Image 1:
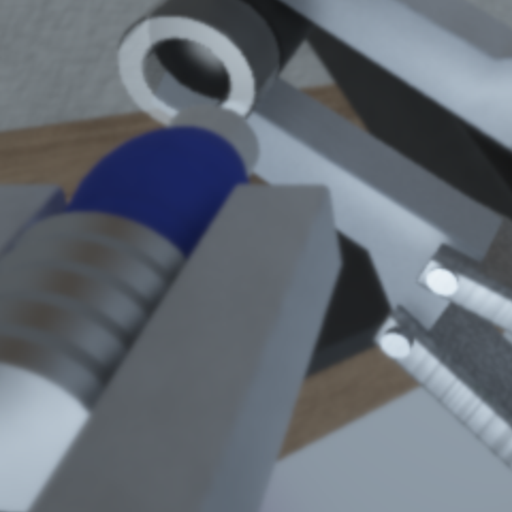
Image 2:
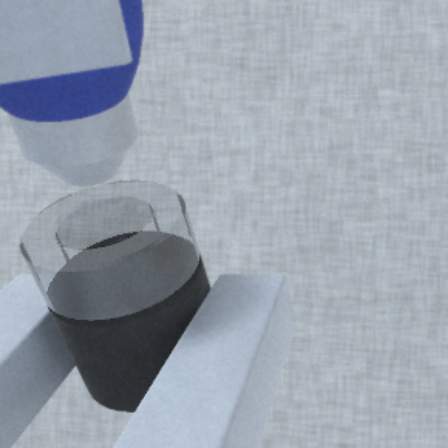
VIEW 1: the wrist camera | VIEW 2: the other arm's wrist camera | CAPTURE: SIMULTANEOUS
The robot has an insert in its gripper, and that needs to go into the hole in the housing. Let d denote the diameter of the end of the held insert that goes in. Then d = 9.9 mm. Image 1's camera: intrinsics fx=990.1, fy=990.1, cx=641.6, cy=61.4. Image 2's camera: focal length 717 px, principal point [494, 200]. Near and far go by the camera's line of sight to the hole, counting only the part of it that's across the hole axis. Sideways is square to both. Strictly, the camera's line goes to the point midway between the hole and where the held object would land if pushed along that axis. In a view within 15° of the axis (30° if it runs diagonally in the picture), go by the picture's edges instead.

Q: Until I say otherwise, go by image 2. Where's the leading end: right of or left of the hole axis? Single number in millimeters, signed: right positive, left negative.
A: 0.4
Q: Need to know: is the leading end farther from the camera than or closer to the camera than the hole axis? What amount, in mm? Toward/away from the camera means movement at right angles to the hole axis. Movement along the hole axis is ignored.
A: Closer, 9.9 mm
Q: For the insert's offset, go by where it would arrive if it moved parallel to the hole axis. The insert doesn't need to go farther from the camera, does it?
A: Yes, it does.
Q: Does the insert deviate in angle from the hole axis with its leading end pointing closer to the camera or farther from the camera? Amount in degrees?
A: Farther, 4 degrees
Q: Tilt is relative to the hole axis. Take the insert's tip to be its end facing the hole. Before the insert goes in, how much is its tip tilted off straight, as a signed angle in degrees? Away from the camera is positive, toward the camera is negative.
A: +4°
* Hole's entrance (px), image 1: [186, 77]
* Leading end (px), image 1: [225, 127]
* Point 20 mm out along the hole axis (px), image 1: [100, 173]
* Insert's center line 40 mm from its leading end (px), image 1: [31, 394]
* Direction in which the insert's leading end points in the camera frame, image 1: [-0.01, -0.44, 0.90]
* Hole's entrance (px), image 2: [104, 219]
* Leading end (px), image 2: [90, 171]
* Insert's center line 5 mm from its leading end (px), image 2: [77, 126]
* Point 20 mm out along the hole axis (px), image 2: [41, 55]
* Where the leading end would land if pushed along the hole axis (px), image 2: [126, 264]
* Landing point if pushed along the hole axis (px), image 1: [265, 74]
